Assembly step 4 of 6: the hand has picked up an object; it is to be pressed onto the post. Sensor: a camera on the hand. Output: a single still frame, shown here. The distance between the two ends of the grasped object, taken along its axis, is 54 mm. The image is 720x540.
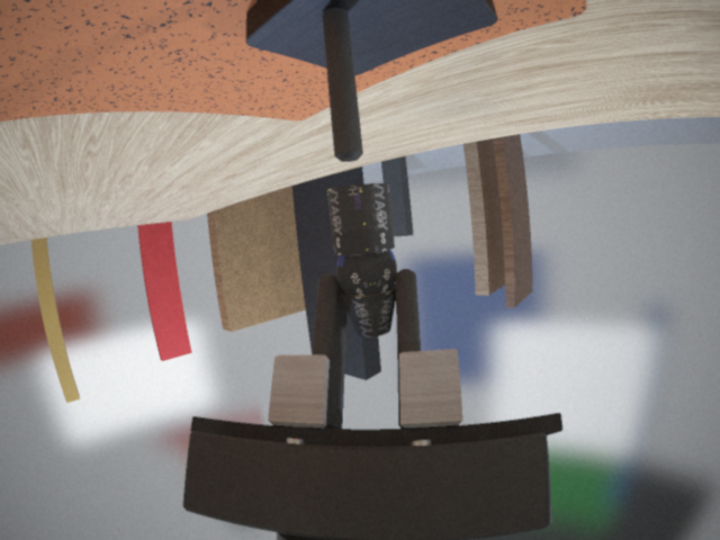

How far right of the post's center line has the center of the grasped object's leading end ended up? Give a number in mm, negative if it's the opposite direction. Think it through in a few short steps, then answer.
Leading end at (357, 186), post at (349, 160)
Gap along the axis ≈ 10.3 mm
Pushed straight on, it lands at (354, 159)
Its miss has a component of 5.7 px right
Scale that way ≈ 2.76 px/mm
Offset = 5.7 / 2.76 = 2.1 mm
Answer: 2.1
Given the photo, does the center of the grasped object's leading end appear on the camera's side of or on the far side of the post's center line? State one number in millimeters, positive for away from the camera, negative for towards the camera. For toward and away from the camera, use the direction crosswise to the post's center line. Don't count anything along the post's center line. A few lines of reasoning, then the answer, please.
Leading end at (357, 186), post at (349, 160)
Gap along the axis ≈ 10.3 mm
Pushed straight on, it lands at (354, 159)
Its miss has a component of 0.3 px towards the camera
Scale that way ≈ 0.55 px/mm
Offset = 0.3 / 0.55 = 0.5 mm
Answer: -0.5
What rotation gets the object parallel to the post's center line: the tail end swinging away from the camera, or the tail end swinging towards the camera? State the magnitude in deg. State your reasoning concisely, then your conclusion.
If it were straight, the object would be seen about 83° from end-on
It's seen about 86° from end-on
Its tail end leans 86 - 83 = 3° away from the camera, so its leading end points towards the camera
Answer: Towards, 3 deg
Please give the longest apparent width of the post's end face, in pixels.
18 px
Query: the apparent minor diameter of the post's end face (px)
4 px
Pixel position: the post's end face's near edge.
(349, 158)
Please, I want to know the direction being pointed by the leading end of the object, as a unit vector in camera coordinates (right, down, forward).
[-0.11, -0.98, -0.17]
